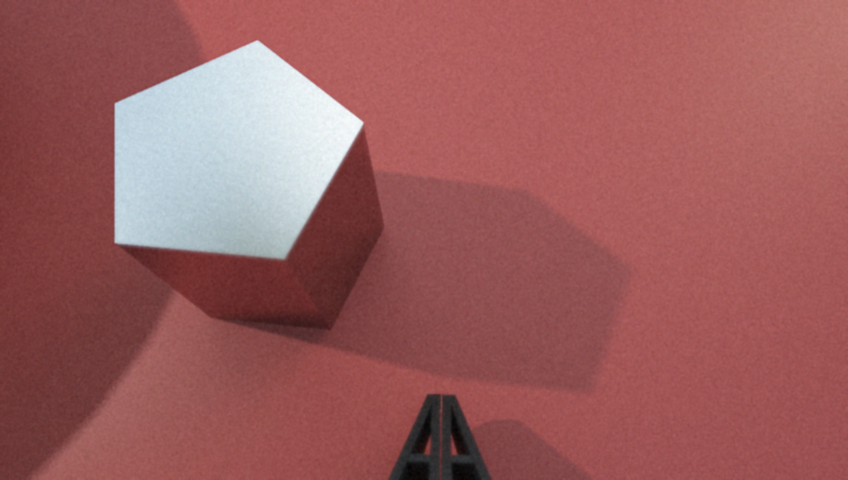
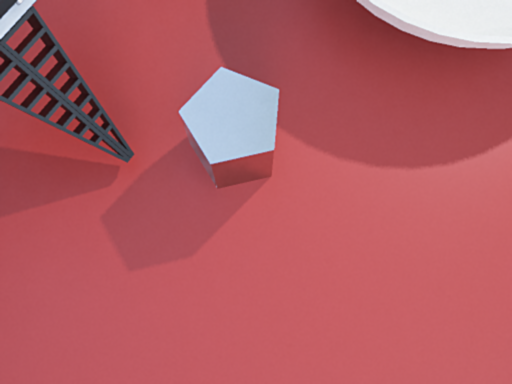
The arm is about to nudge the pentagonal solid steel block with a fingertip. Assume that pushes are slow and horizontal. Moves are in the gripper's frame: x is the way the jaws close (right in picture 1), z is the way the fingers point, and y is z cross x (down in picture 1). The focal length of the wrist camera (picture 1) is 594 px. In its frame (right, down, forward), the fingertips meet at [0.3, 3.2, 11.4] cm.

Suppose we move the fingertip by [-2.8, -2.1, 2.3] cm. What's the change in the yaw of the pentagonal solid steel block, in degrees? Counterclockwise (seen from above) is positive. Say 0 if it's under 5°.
0
